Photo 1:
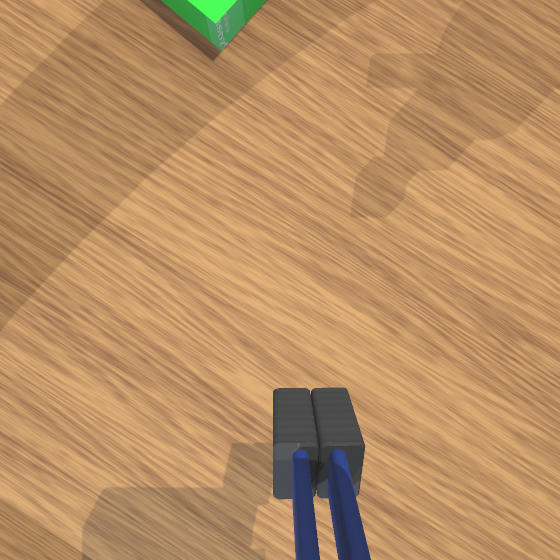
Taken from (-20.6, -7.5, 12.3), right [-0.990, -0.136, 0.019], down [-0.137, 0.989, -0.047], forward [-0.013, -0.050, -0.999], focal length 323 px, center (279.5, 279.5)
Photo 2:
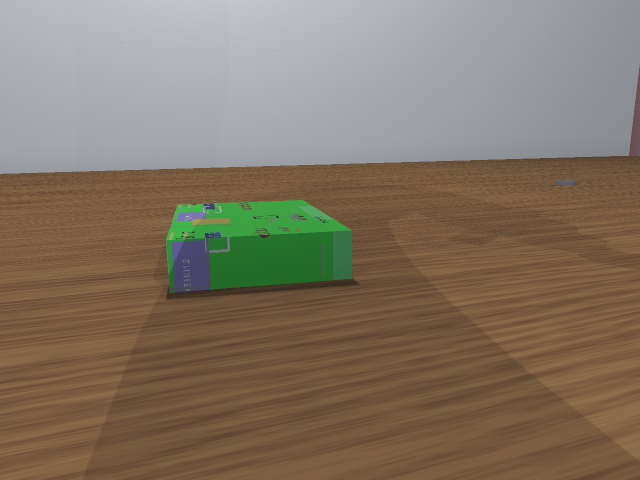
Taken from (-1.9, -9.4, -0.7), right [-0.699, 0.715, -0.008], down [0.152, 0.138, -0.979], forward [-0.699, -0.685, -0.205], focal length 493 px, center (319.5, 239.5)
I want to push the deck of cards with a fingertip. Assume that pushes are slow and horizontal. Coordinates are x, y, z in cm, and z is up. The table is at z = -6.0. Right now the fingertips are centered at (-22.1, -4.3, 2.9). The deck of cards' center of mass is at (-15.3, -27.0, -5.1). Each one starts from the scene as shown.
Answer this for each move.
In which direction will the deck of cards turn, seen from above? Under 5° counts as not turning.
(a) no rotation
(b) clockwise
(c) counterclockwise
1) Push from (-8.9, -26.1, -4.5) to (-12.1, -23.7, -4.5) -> c
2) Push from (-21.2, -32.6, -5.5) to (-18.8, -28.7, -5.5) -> b
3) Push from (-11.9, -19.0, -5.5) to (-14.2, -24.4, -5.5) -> a
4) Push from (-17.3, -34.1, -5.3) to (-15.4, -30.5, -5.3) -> c
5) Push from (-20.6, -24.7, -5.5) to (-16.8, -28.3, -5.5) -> c
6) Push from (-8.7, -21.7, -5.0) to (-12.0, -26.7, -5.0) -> b
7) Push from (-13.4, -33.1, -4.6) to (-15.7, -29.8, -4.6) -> b
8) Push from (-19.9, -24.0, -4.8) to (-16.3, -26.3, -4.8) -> a
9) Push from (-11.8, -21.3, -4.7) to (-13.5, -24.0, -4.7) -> a
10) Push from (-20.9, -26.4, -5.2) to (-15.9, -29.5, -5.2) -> c
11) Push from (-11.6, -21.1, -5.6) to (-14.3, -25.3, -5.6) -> a
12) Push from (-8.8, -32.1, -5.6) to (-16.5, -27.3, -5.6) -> b
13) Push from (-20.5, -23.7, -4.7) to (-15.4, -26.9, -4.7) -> a
